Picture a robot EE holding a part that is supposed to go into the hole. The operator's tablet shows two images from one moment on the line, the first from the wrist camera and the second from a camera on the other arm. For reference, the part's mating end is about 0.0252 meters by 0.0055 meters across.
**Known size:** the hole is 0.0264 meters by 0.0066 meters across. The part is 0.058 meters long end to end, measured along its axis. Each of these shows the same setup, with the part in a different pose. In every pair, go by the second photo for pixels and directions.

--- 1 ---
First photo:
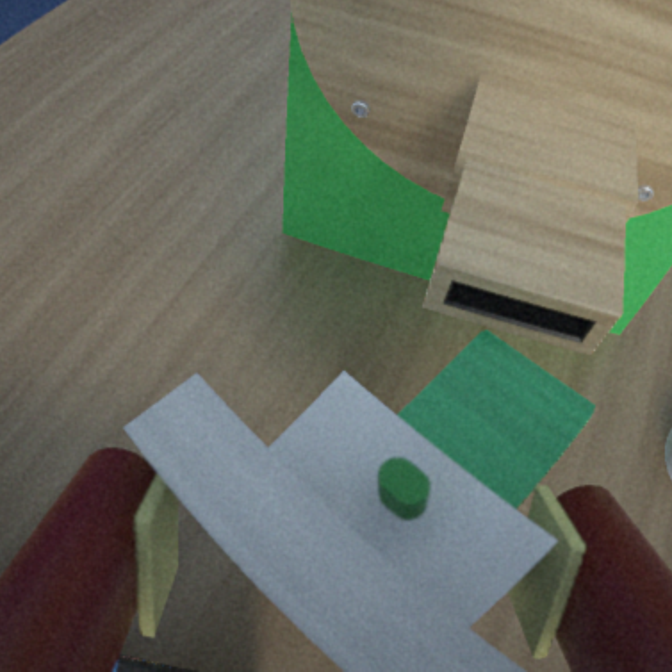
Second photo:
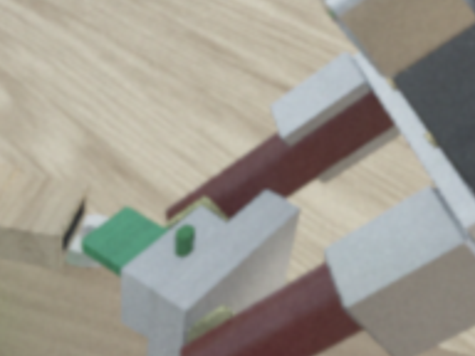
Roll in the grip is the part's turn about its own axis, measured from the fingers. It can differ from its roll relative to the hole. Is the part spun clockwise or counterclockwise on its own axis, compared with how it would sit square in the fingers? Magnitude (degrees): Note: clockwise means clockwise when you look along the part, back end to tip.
counterclockwise, 11.8 degrees

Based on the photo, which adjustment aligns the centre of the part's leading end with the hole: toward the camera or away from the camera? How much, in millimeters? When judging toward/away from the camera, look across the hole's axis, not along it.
toward, 7 mm

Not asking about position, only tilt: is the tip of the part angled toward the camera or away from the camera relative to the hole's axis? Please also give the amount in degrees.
away, 18.9 degrees
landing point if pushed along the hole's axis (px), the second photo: [79, 223]
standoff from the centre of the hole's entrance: 9 mm

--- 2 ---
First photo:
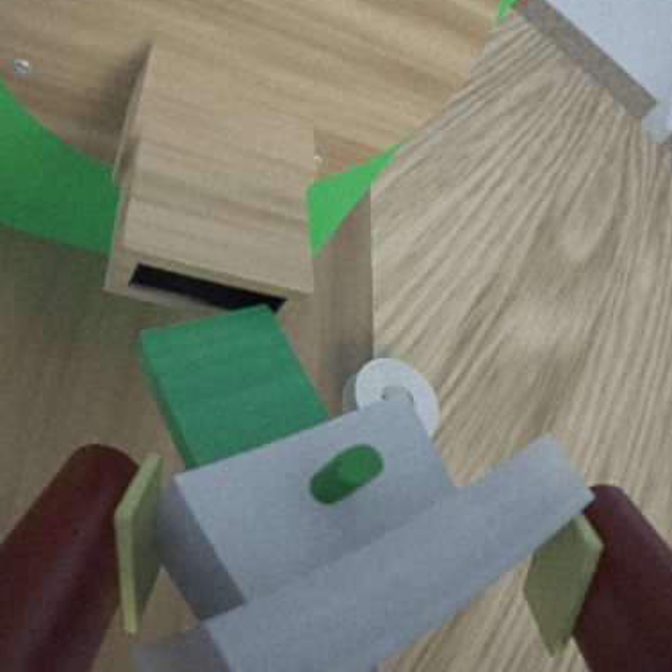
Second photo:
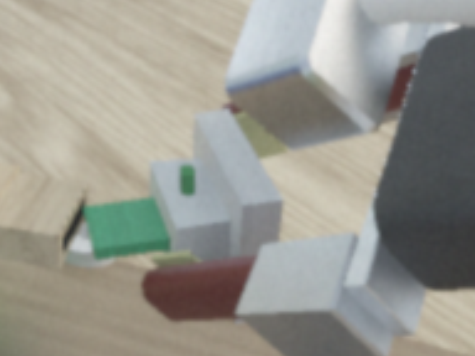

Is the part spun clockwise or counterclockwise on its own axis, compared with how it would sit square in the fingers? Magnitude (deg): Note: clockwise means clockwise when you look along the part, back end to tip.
clockwise, 23.3 degrees

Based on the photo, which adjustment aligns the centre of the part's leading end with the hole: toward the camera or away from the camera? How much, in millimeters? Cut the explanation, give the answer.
toward, 1 mm

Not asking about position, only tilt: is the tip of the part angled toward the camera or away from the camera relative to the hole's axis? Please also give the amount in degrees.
toward, 18.6 degrees
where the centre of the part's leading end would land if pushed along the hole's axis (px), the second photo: [74, 230]
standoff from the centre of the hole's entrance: 5 mm

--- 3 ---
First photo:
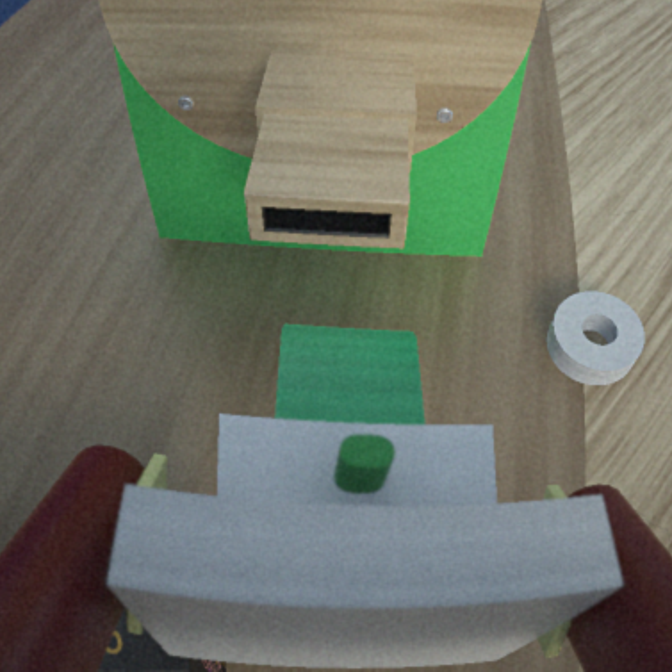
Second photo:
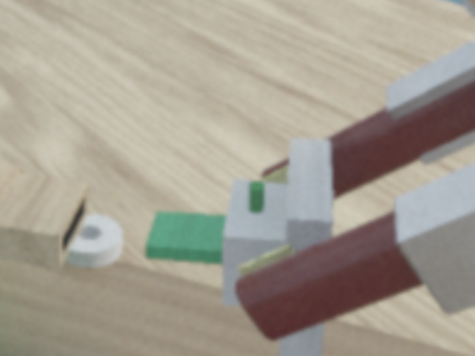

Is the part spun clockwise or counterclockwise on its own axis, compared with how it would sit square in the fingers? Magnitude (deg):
counterclockwise, 0.2 degrees

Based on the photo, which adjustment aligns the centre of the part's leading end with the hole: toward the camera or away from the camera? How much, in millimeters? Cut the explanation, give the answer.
toward, 7 mm

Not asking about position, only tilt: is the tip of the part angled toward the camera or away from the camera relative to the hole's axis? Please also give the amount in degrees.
toward, 0.2 degrees
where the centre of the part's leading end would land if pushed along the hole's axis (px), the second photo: [79, 222]
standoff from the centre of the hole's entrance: 27 mm

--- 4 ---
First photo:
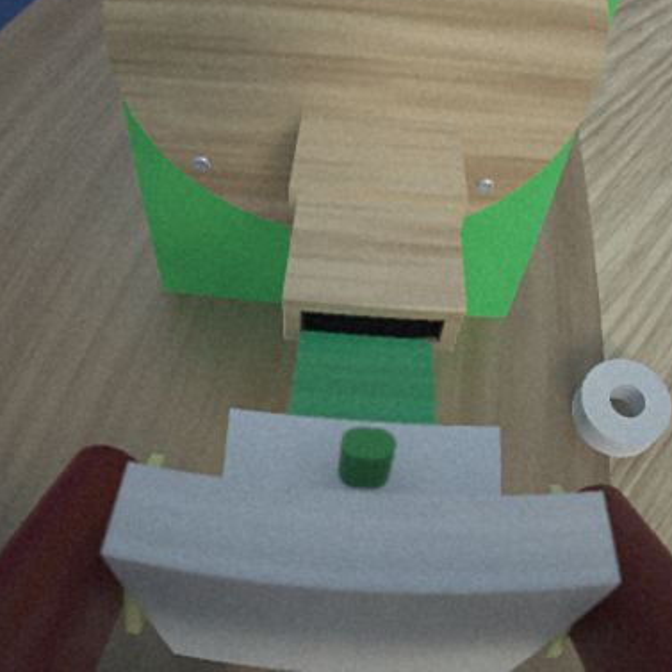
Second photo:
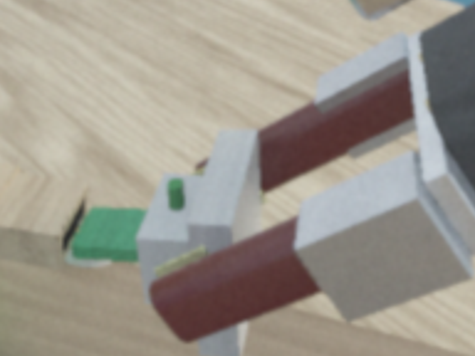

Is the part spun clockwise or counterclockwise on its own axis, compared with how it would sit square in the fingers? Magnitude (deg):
counterclockwise, 2.8 degrees

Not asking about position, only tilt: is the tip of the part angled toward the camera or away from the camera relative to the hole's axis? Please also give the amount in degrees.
away, 5.2 degrees
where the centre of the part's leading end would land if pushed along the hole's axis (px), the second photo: [73, 230]
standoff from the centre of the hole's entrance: 3 mm

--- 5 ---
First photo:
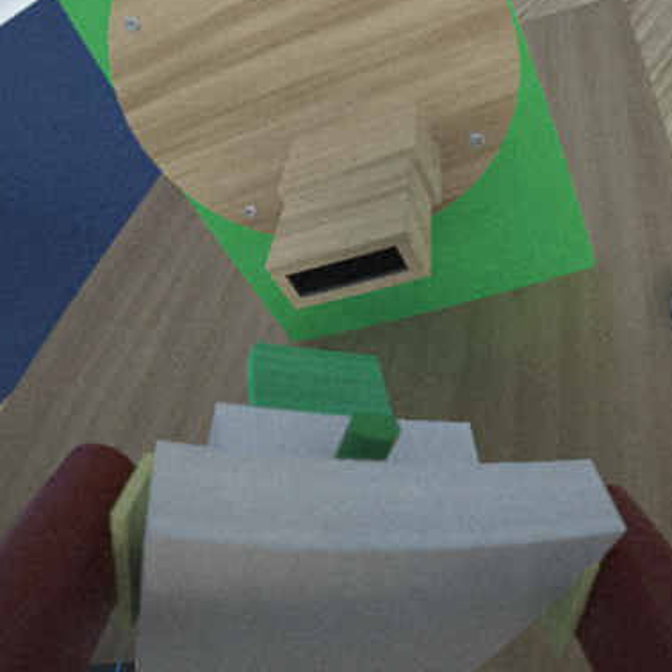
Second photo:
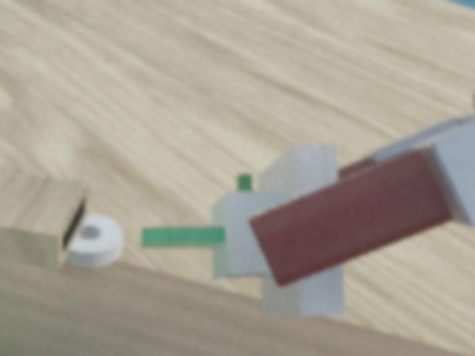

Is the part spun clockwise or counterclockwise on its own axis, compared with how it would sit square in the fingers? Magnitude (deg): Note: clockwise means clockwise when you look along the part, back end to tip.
clockwise, 9.3 degrees

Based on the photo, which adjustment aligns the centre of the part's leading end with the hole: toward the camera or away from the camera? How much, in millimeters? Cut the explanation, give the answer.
away, 4 mm

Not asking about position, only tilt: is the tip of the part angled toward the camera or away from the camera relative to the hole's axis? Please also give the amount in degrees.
toward, 12.6 degrees
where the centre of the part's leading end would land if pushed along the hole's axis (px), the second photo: [71, 226]
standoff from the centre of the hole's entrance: 25 mm
